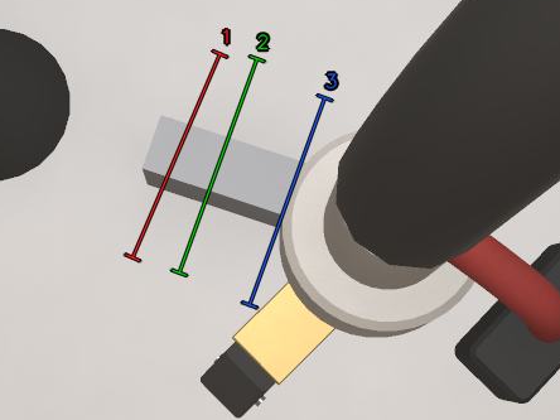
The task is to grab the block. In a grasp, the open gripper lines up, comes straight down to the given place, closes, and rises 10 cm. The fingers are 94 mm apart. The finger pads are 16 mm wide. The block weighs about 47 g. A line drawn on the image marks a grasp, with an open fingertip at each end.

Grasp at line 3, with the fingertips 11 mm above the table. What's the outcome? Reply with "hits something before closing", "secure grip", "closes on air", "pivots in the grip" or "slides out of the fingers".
secure grip
